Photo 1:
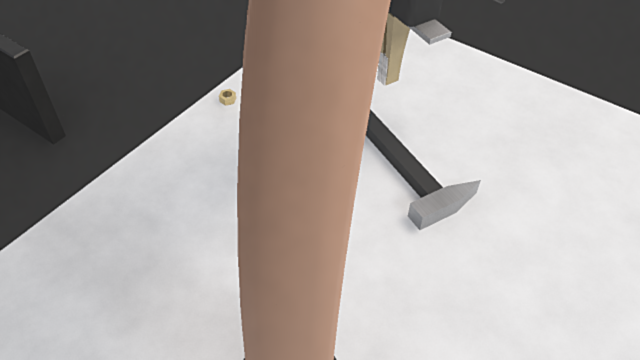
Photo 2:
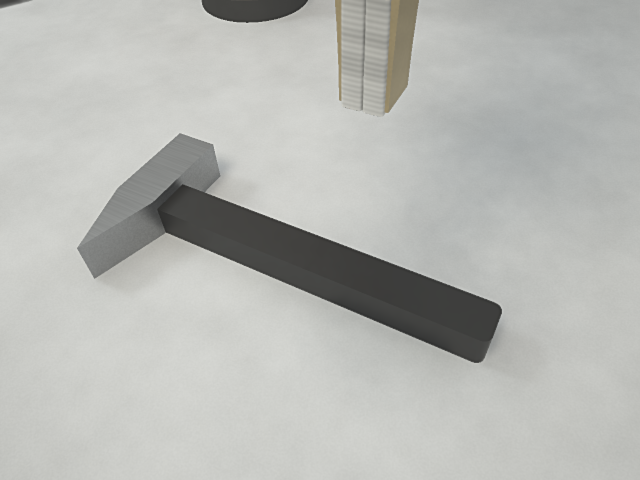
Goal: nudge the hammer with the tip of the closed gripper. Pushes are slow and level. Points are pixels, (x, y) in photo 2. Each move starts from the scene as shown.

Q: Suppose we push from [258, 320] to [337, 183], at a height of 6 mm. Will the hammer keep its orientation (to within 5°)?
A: No.

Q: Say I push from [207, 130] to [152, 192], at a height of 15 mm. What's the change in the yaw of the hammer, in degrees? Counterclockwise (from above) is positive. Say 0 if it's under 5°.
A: 17

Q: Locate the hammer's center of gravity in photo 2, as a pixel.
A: [175, 201]
